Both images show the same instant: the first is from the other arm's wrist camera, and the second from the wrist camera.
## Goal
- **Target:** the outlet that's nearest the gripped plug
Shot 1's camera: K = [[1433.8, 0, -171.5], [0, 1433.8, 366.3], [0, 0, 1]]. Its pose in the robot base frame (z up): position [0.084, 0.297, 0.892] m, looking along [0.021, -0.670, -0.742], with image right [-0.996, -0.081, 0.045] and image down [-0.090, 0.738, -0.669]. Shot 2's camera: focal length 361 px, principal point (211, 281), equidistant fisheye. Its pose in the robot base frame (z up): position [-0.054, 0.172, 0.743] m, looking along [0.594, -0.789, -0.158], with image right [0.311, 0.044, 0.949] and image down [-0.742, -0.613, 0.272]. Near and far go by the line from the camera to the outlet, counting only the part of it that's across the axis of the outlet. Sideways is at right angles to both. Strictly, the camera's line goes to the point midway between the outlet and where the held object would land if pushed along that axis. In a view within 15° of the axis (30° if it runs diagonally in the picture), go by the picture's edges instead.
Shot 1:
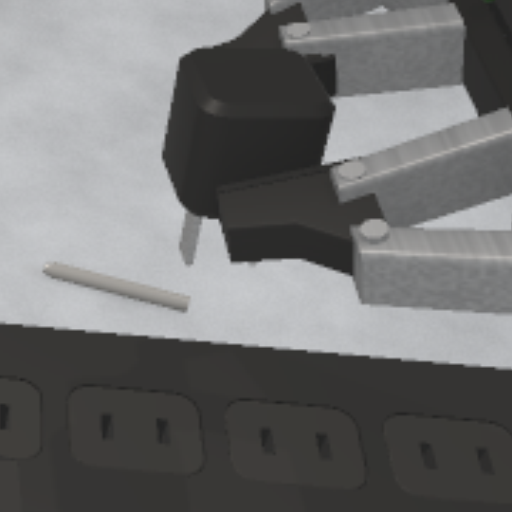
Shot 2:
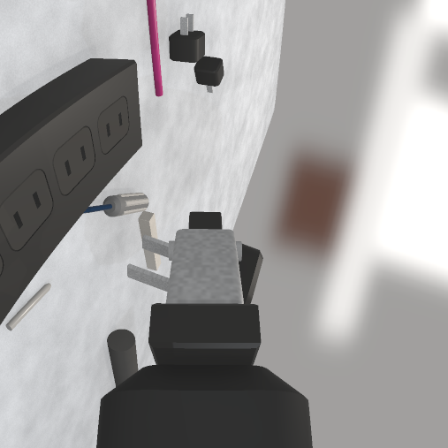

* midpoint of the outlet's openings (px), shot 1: (135, 429)
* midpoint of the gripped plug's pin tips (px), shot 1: (217, 257)
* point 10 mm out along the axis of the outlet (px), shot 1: (144, 400)
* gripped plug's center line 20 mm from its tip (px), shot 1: (236, 170)
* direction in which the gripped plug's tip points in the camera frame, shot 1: [-0.02, 0.79, 0.61]
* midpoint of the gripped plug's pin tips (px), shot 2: (135, 255)
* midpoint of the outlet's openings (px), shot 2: (27, 209)
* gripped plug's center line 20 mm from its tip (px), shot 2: (190, 275)
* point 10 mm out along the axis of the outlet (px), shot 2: (46, 214)
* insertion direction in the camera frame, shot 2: [-0.95, -0.27, 0.16]
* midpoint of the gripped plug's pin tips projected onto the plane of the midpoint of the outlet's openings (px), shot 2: (20, 223)
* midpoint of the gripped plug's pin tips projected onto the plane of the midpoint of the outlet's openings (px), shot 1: (160, 424)
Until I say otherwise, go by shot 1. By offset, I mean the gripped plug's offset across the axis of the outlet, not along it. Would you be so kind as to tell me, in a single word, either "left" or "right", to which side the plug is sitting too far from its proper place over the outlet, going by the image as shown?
right
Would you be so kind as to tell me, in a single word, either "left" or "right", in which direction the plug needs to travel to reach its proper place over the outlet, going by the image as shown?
left
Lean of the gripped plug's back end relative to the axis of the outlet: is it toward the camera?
no
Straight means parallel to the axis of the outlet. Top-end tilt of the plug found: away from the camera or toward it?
The top end is tilted 9° away from the camera.
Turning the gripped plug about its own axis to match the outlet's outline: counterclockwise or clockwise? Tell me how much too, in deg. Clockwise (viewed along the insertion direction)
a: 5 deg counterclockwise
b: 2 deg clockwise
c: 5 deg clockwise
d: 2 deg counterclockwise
c
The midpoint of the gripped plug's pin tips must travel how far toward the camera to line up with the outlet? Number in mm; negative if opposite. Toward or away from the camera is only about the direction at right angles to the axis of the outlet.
3.7
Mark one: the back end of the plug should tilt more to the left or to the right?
right
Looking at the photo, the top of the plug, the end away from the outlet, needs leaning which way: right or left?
right
